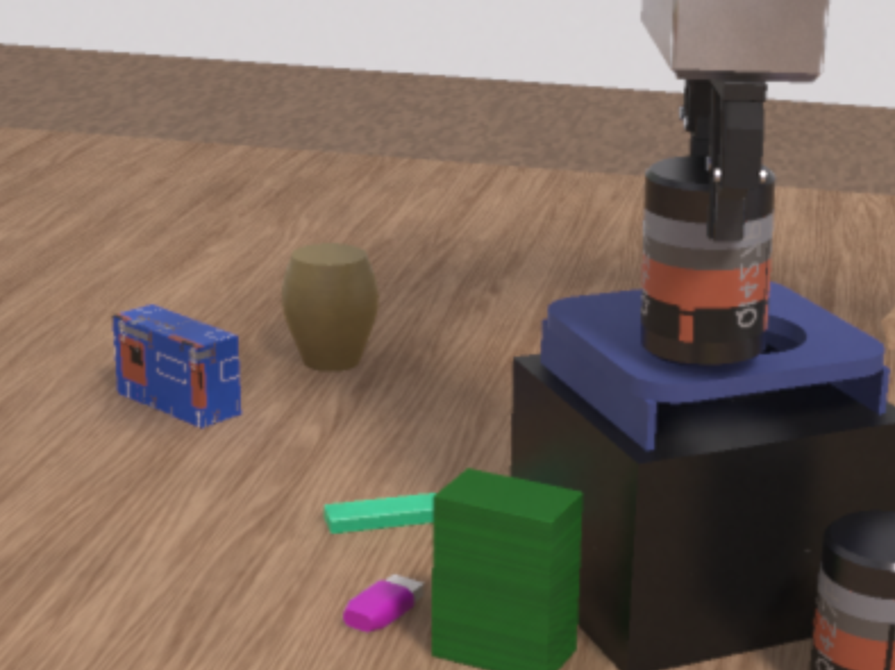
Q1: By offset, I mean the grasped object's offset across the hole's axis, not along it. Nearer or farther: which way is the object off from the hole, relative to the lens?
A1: Nearer
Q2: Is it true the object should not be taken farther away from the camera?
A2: No
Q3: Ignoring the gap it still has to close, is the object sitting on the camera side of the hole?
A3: Yes
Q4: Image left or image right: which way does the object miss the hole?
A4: Image left
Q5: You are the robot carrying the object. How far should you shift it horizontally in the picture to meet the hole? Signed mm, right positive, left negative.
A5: +14.2 mm
